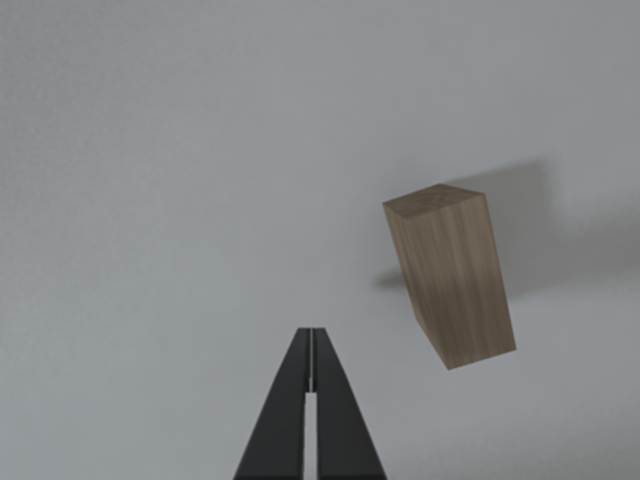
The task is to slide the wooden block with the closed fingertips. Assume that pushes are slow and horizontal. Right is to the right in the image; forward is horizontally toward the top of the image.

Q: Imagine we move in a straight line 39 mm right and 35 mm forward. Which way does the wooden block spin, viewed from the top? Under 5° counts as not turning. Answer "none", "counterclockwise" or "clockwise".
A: clockwise

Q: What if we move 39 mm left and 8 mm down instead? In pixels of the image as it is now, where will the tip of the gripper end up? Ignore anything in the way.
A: [211, 322]

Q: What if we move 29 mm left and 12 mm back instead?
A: [235, 361]

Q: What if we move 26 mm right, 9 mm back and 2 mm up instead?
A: [381, 356]
